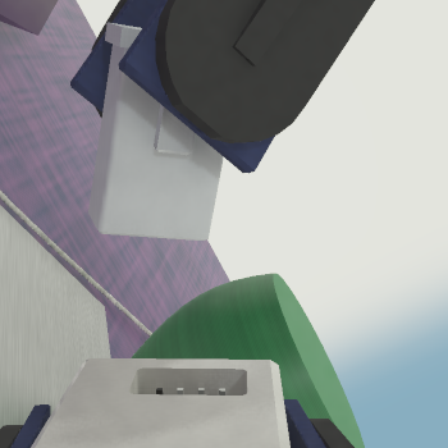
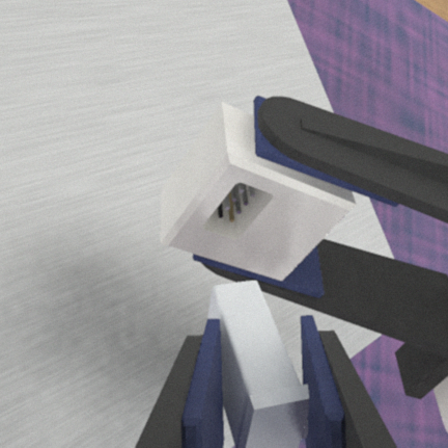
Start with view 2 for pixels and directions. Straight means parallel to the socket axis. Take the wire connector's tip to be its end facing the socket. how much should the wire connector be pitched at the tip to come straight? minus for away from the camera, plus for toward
+6°

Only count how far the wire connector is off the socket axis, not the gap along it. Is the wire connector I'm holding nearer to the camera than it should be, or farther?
It's farther than it should be.

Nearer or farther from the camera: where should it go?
nearer

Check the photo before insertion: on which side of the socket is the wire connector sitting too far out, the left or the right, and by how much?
The left, 3 mm

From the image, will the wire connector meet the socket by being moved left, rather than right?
No

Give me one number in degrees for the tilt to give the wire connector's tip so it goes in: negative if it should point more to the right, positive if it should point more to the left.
-12°

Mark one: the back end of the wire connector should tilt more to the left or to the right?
left

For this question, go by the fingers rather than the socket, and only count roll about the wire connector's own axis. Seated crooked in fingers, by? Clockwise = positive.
+10°

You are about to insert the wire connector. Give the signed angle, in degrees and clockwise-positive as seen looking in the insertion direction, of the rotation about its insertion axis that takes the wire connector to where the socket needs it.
+22°

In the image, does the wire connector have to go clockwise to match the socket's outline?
Yes.
